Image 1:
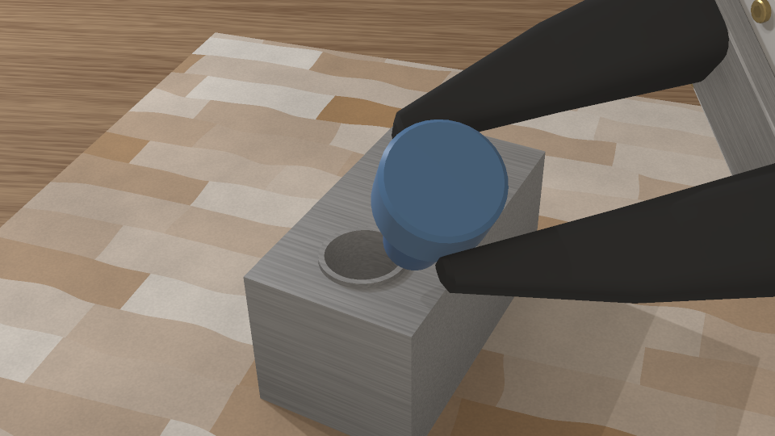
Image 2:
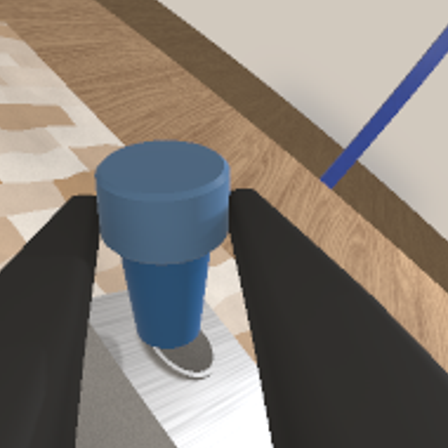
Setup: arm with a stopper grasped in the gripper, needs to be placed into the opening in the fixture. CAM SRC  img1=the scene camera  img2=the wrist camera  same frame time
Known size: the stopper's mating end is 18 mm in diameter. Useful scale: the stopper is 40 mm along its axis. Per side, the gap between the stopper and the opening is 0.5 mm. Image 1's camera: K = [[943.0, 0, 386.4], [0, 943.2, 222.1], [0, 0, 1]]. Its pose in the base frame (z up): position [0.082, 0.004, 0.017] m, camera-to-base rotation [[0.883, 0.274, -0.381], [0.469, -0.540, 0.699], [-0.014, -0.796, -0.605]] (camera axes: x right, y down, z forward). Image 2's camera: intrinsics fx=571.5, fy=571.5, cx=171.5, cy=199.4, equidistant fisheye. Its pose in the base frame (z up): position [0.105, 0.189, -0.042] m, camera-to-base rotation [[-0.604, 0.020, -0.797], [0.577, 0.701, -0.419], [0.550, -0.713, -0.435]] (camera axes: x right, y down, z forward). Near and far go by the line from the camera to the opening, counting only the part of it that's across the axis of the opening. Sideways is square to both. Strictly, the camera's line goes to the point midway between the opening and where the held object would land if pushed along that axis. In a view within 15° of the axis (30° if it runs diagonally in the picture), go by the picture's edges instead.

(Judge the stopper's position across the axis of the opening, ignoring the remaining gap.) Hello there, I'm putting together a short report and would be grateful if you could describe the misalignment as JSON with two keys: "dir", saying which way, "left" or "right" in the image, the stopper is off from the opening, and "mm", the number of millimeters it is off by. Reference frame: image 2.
{"dir": "left", "mm": 5}
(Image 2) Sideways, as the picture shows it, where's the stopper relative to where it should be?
Too far left
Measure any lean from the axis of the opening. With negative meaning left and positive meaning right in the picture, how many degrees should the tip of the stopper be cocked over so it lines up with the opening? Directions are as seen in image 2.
-32°
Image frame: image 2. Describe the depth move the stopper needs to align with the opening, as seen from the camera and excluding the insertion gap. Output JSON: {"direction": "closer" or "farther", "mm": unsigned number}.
{"direction": "farther", "mm": 13}
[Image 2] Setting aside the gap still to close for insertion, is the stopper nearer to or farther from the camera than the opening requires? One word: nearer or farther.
nearer
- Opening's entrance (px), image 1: x=363, y=254
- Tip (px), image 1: x=413, y=240
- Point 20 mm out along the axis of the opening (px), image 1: x=360, y=186
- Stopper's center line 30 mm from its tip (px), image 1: x=435, y=195
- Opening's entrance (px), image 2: x=182, y=341
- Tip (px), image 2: x=168, y=327
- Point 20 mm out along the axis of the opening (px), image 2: x=230, y=290
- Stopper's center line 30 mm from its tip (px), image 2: x=163, y=209
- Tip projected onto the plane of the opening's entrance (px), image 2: x=145, y=351
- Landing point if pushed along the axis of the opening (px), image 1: x=413, y=272
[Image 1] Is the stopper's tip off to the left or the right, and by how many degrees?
The left, 7°
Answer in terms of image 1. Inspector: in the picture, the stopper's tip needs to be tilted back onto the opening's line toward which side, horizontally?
Right
